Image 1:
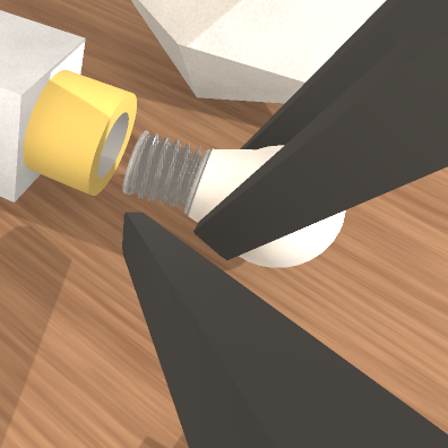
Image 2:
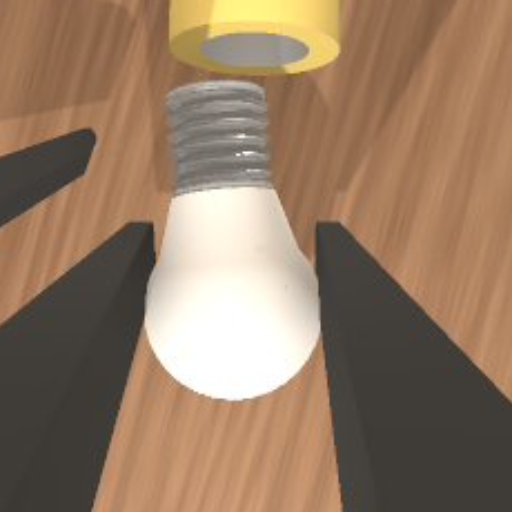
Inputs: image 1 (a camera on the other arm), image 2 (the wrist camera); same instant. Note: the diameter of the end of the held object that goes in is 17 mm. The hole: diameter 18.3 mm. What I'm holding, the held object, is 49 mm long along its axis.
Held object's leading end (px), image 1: (133,161)
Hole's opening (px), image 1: (113,145)
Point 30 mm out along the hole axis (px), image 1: (223,188)
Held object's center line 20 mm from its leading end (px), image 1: (212,186)
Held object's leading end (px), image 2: (214,93)
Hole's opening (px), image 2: (254,50)
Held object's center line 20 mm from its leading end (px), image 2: (225,215)
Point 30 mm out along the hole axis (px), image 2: (251,230)
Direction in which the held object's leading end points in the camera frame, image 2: [-0.09, -0.99, 0.06]
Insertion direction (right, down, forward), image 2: [0.01, -1.00, 0.06]
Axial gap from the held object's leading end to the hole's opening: 8 mm
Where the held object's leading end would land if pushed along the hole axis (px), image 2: (215,45)
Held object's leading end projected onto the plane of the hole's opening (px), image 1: (104,150)
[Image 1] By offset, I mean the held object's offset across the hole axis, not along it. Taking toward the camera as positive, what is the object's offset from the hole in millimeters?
6 mm
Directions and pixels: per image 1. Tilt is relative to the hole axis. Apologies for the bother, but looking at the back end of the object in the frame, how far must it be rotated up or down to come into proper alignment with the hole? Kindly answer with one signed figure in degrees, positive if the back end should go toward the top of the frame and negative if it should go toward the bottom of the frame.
-4°
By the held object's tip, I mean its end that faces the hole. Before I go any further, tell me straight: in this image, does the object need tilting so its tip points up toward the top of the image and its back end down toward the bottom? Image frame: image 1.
Yes
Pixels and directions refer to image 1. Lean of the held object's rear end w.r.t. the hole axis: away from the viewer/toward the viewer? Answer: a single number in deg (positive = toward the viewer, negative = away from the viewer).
-5
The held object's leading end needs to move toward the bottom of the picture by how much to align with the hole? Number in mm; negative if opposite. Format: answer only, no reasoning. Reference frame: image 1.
-2
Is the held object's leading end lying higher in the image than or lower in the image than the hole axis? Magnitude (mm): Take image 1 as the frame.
2 mm lower
